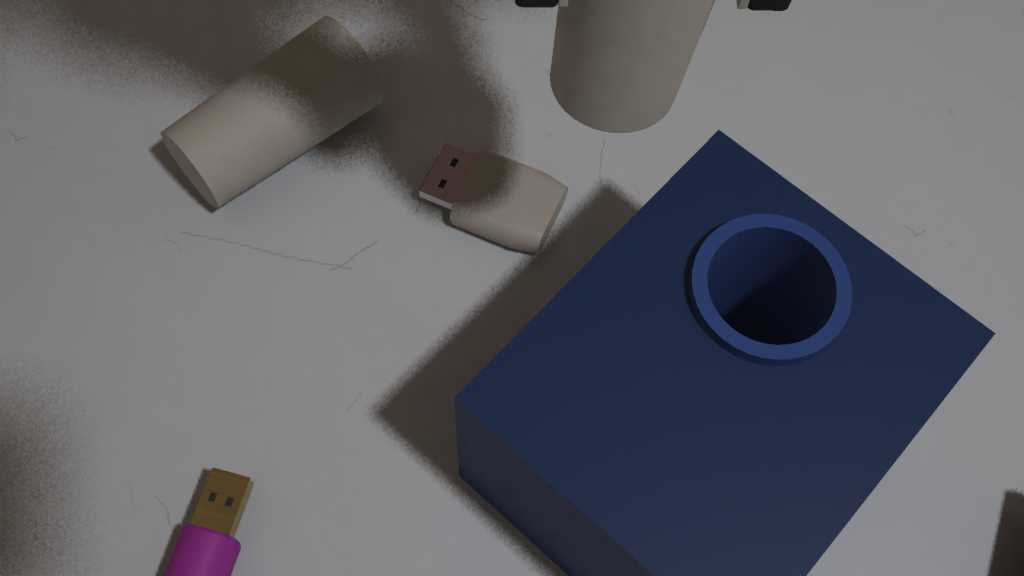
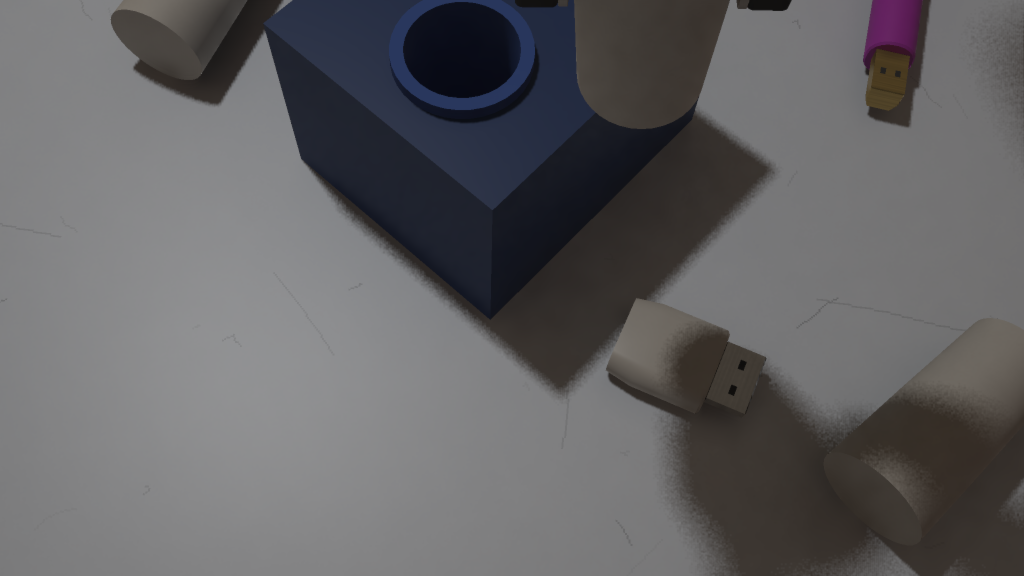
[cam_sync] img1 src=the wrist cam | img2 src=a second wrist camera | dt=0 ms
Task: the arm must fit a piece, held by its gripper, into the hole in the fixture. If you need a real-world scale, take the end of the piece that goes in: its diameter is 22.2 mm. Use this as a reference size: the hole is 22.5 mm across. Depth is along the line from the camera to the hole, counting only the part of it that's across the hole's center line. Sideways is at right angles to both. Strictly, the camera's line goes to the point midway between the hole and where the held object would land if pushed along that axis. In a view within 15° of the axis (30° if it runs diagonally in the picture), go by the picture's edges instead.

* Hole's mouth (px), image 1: (772, 284)
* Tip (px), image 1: (613, 81)
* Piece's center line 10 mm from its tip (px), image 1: (624, 39)
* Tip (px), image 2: (640, 73)
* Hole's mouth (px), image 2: (462, 48)
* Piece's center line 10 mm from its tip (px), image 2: (644, 37)
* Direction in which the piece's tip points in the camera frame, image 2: [0.04, 0.35, 0.93]
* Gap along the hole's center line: 26 mm
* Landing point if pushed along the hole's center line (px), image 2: (621, 157)
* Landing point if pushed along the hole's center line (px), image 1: (597, 164)

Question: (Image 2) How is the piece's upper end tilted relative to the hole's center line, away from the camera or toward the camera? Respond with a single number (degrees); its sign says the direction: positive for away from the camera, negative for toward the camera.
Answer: -4

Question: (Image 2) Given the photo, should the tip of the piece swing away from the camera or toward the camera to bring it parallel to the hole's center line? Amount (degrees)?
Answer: 4 degrees toward

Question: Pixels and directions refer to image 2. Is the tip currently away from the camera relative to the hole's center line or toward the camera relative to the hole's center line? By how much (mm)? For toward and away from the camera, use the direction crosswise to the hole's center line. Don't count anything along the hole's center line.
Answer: 21 mm toward

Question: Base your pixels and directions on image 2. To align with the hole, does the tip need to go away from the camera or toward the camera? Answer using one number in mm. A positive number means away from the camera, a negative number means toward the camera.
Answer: 21

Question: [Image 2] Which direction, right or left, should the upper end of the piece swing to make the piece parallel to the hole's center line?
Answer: Right

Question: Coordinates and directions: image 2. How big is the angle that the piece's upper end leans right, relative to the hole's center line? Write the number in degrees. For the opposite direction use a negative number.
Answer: -3

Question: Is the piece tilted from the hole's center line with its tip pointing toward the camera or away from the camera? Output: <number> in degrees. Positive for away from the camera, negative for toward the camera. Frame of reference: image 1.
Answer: -5

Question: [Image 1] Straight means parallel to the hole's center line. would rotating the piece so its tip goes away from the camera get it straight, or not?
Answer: yes

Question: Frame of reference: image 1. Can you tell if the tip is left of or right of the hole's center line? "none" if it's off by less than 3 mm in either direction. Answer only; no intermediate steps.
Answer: Left

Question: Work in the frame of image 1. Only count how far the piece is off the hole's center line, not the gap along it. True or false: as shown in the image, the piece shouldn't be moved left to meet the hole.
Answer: True
